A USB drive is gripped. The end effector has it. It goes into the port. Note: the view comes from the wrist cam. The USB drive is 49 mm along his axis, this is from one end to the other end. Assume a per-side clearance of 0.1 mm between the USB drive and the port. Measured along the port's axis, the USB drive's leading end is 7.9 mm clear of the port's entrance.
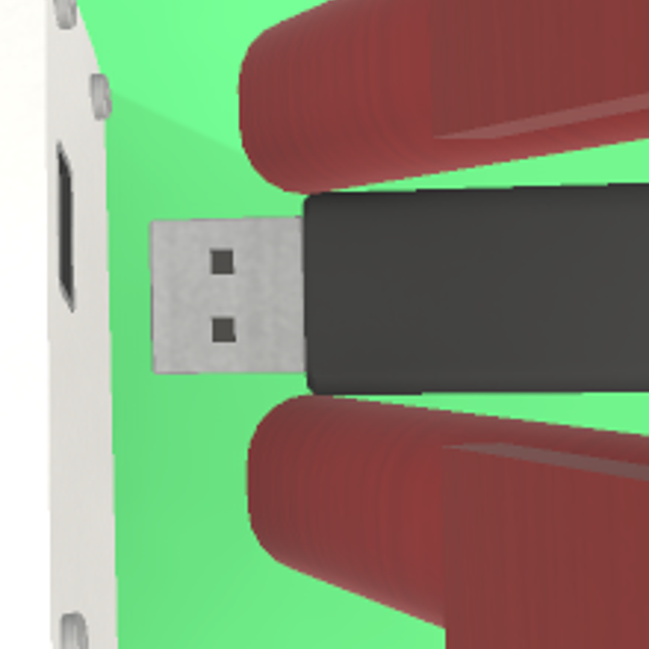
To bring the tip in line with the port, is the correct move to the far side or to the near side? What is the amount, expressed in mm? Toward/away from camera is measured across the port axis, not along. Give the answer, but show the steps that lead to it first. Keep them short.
Tip at (154, 297), port at (65, 226)
Gap along the axis ≈ 7.9 mm
Pushed straight in, it lands at (56, 306)
Its miss has a component of 16.4 px to the near side
Scale that way ≈ 2.24 px/mm
Offset = 16.4 / 2.24 = 7.3 mm
Answer: 7.3 mm to the far side
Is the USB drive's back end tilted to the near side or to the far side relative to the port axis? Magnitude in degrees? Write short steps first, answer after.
If it were straight, the USB drive would be seen about 82° from end-on
It's seen about 81° from end-on
Its back end leans 82 - 81 = 1° to the near side, so its tip points to the far side
Answer: 1° to the near side
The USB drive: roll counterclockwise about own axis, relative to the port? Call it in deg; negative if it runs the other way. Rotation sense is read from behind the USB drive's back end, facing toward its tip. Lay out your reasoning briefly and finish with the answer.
Across its tip, its midline runs from (152, 221) to (156, 373)
Matched to the port, that would run from (157, 228) to (151, 368)
So it's rolled about 23° counterclockwise
Answer: 23
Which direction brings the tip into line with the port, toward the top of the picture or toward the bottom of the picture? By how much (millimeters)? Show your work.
Tip at (154, 297), port at (65, 226)
Gap along the axis ≈ 7.9 mm
Pushed straight in, it lands at (56, 306)
Its miss has a component of 78.9 px toward the bottom of the picture
Scale that way ≈ 12.26 px/mm
Offset = 78.9 / 12.26 = 6.4 mm
Answer: 6.4 mm up
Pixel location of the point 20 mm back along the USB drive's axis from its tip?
(411, 292)
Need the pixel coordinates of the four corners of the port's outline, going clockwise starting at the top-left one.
(58, 148), (70, 173), (72, 304), (60, 281)
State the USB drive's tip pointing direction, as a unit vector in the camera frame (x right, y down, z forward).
[-0.98, 0.02, 0.19]
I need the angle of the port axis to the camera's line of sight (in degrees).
80
